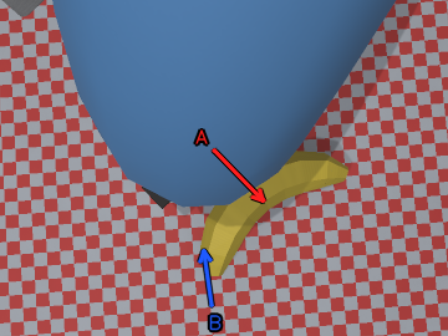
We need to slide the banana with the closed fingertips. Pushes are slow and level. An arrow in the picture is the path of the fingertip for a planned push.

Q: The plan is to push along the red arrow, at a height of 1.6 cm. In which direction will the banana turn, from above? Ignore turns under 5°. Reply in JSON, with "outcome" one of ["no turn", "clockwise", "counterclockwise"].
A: {"outcome": "no turn"}
